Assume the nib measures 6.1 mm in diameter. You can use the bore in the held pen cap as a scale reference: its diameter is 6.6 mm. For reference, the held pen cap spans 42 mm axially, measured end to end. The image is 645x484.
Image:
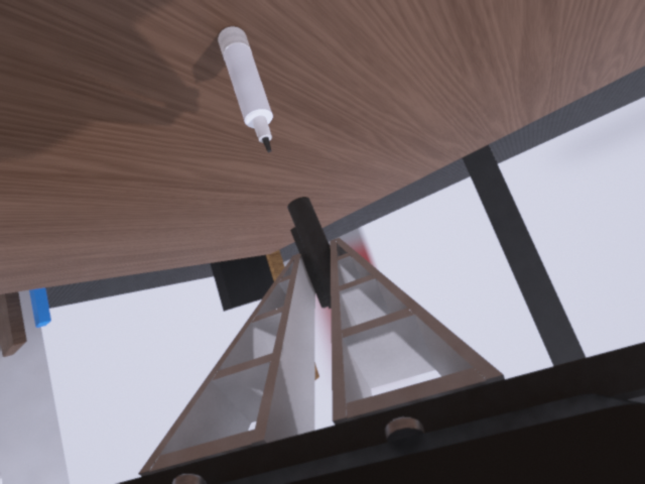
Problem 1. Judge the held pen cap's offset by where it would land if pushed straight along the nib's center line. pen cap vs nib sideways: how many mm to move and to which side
4.4 mm, left
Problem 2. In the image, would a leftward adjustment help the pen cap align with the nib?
Yes
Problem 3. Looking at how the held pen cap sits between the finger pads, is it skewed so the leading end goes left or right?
Left
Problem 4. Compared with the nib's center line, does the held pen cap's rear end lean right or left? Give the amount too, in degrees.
3.8° right
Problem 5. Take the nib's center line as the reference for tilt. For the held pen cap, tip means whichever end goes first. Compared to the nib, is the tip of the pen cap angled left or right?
Left.
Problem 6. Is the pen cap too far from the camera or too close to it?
Too close to the camera, by 1.4 mm.
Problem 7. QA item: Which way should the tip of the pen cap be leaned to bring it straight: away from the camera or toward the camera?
The tip should be leaned 5.5° toward the camera.
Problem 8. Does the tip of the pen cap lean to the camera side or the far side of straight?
It leans to the far side, by 5.5°.
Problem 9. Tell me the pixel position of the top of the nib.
[269, 151]
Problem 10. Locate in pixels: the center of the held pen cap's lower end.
[298, 202]
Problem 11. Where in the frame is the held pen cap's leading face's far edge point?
[299, 207]
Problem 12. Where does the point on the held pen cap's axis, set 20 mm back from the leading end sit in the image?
[317, 248]
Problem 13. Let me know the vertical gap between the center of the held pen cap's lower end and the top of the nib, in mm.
25.0
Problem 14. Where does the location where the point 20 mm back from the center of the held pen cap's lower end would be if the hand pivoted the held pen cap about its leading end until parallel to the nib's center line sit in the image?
[314, 250]
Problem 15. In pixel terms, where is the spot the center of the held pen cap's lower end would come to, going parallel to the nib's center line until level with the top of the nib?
[279, 146]
